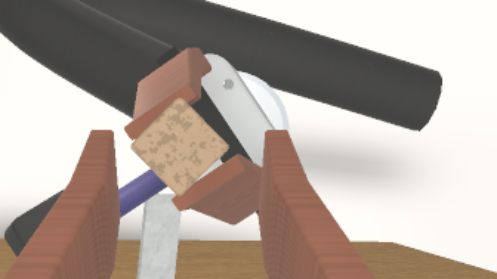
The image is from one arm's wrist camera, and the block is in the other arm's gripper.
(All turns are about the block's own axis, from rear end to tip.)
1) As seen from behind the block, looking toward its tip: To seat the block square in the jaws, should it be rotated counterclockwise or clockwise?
counterclockwise

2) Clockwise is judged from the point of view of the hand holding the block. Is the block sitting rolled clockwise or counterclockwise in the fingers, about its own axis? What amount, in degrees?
clockwise, 11 degrees

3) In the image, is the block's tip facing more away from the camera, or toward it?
toward

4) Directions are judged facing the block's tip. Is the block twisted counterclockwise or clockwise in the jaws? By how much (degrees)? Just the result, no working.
counterclockwise, 11 degrees
